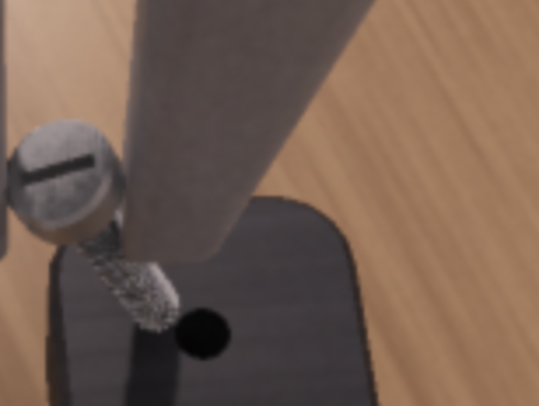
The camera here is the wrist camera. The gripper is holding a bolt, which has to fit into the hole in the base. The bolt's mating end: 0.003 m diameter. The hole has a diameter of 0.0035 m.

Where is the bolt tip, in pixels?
(157, 310)

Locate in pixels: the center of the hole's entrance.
(202, 333)

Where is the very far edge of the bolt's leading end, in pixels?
(162, 286)

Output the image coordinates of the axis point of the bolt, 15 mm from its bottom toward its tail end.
(80, 203)

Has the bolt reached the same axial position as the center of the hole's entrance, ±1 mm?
yes

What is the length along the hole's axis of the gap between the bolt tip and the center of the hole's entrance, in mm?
0.6 mm

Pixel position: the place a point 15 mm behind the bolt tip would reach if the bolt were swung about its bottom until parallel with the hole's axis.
(186, 174)

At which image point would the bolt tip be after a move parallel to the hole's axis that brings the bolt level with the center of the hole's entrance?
(156, 314)

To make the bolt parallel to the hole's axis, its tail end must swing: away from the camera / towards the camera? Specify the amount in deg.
away, 10°

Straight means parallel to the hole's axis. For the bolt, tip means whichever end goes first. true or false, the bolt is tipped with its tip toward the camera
false

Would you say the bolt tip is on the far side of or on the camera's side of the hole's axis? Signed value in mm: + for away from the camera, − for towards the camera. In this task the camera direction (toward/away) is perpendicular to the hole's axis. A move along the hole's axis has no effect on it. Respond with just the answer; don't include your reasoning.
0.5

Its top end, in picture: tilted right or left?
left

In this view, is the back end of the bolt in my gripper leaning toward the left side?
Yes
